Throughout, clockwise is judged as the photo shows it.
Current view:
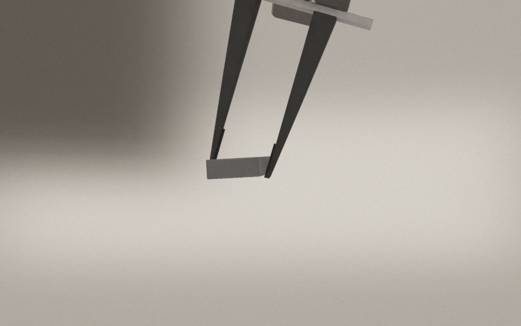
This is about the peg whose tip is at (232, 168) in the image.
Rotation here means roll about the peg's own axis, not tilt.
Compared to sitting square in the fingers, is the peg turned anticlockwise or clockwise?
anticlockwise
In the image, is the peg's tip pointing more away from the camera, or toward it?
toward
